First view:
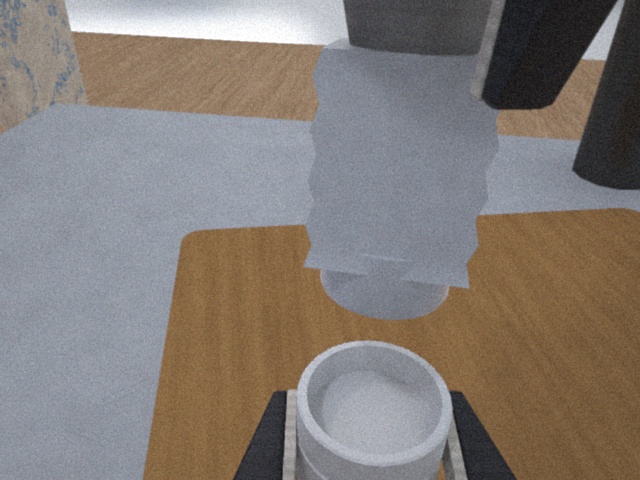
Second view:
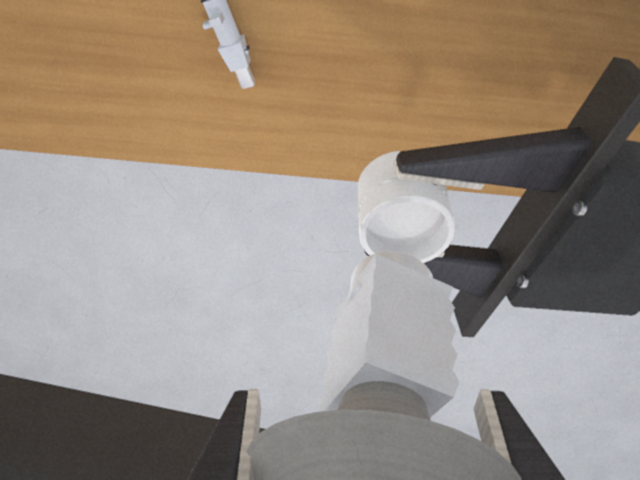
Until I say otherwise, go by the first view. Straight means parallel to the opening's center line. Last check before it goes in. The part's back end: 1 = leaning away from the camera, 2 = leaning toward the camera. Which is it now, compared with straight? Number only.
1
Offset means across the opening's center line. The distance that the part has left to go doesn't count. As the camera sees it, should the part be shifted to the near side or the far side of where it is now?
the near side
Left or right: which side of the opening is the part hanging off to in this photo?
left
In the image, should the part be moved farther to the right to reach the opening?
Yes
